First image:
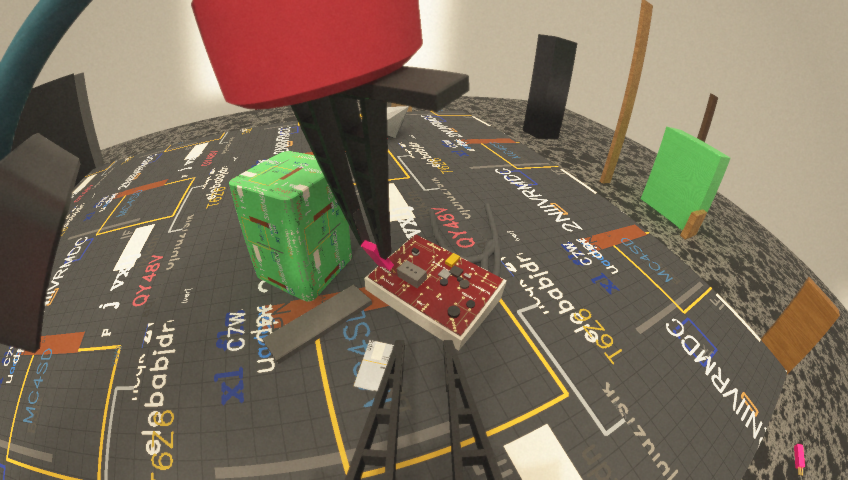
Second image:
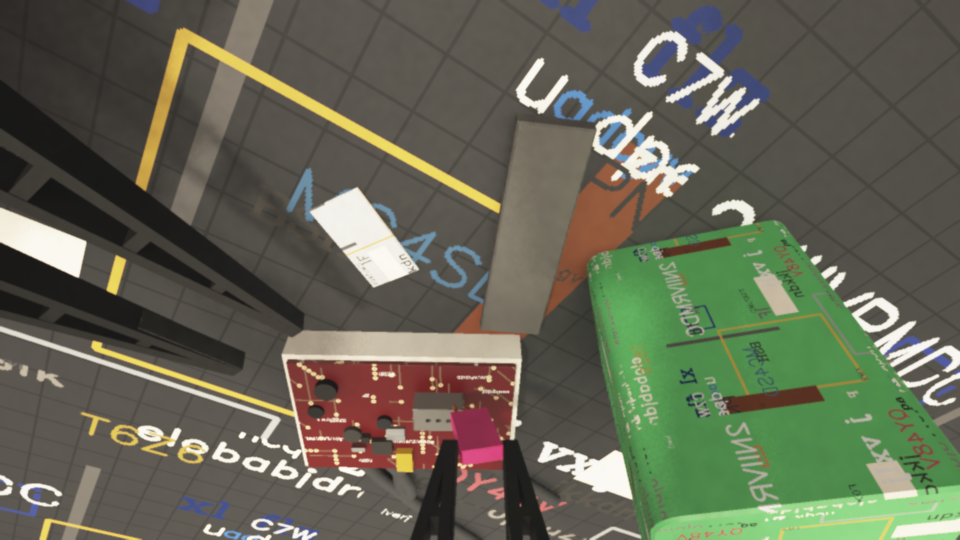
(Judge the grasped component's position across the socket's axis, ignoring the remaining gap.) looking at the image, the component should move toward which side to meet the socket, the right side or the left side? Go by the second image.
the left side
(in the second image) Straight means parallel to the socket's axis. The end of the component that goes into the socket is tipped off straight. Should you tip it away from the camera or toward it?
toward
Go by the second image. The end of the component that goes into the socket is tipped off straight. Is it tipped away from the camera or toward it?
away
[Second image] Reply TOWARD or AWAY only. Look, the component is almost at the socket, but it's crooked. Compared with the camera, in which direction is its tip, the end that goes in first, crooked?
AWAY
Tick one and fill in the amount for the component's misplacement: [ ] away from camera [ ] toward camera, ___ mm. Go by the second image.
Toward camera, 11 mm
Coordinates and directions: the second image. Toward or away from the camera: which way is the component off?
Toward the camera
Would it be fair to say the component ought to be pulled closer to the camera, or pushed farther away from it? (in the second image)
pushed
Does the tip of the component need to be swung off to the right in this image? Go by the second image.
Yes.
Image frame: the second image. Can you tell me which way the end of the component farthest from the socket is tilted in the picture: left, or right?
Right
